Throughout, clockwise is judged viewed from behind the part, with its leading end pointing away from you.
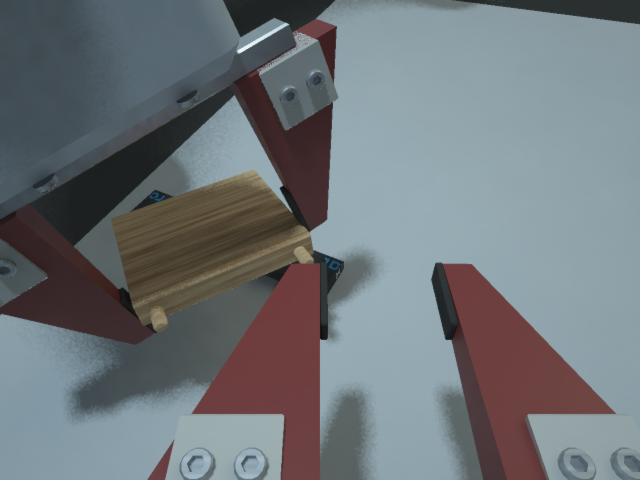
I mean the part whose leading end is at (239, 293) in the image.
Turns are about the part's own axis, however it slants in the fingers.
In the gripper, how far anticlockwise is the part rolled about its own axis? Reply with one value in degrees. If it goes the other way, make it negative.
15
